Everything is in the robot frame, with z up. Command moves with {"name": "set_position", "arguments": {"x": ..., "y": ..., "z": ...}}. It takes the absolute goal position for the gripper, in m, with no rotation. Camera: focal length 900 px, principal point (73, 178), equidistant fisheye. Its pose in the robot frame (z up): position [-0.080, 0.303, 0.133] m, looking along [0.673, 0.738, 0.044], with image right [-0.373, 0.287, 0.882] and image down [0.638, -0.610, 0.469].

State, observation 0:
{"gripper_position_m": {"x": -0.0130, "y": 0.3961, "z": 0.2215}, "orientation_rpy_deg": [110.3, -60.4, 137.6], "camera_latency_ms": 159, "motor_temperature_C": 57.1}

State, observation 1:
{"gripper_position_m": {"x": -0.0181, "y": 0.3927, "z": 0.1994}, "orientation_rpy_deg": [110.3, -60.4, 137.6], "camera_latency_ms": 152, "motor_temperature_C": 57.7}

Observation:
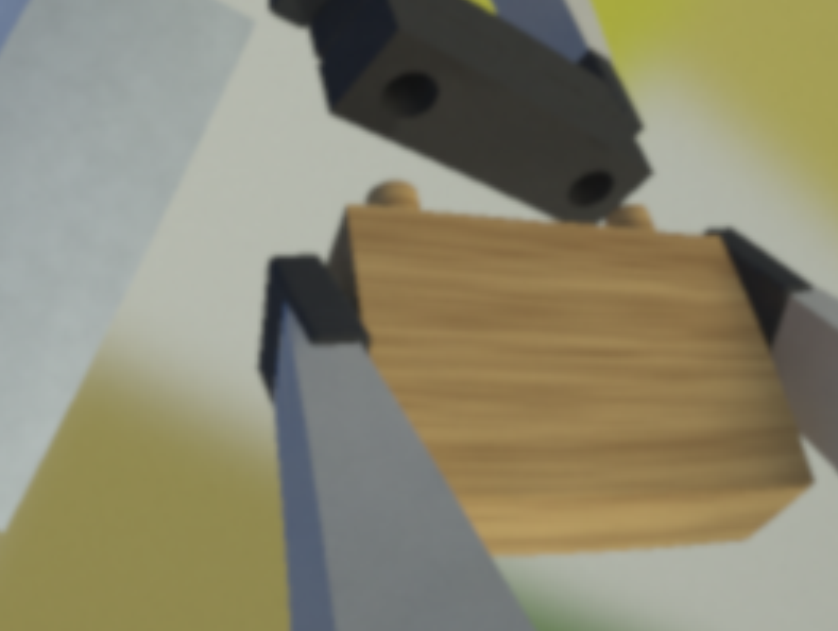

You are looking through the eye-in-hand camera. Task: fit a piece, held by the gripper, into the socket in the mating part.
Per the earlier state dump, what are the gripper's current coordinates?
{"x": -0.0181, "y": 0.3927, "z": 0.1994}
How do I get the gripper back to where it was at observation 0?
{"name": "set_position", "arguments": {"x": -0.0130, "y": 0.3961, "z": 0.2215}}
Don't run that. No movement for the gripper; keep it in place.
{"name": "set_position", "arguments": {"x": -0.0181, "y": 0.3927, "z": 0.1994}}
